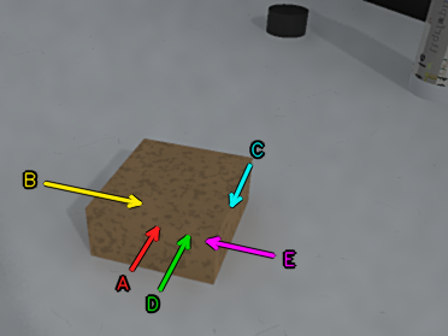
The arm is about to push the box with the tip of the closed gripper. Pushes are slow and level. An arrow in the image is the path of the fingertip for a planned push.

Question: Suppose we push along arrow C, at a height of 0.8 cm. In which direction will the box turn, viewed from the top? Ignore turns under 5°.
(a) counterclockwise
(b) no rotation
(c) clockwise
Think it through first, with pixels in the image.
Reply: The push goes from (250, 165) to (231, 205).
In the image, it goes mostly down.
The center of mass is at (175, 204). Projected to the push's height, it's at (175, 215).
The push's line passes right of the center of mass.
Pushing down, right of the center of mass, turns it clockwise.
Answer: c
